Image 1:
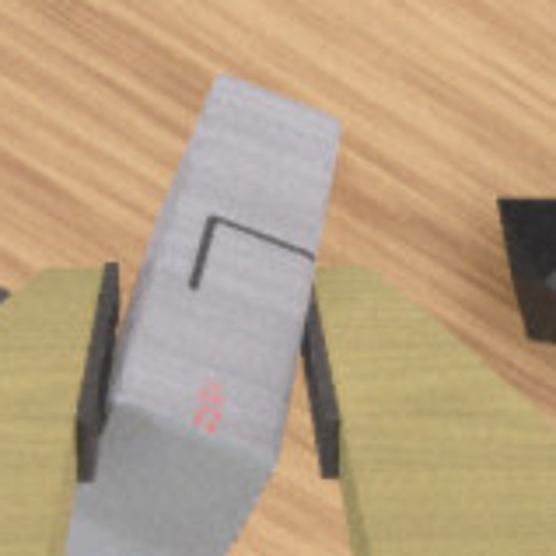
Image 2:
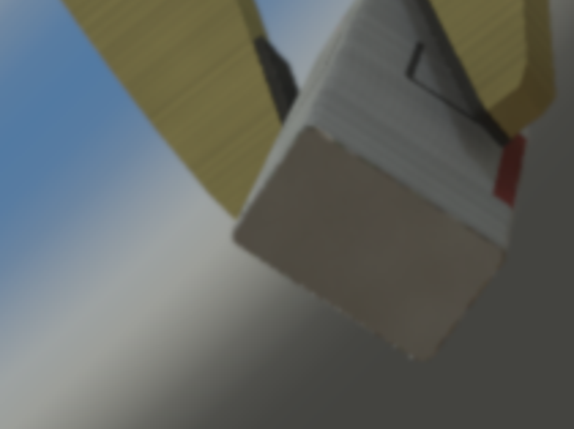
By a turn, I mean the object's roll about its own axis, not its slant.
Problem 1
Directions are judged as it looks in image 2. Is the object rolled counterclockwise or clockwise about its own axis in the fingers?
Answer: Counterclockwise

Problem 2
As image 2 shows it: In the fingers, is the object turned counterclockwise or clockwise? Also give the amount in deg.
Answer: Counterclockwise, 19.6°

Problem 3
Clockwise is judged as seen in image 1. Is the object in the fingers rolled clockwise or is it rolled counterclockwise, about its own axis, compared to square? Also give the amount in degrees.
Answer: Clockwise, 19.6°

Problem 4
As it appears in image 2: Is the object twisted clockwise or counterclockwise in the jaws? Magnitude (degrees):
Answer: Counterclockwise, 19.6°
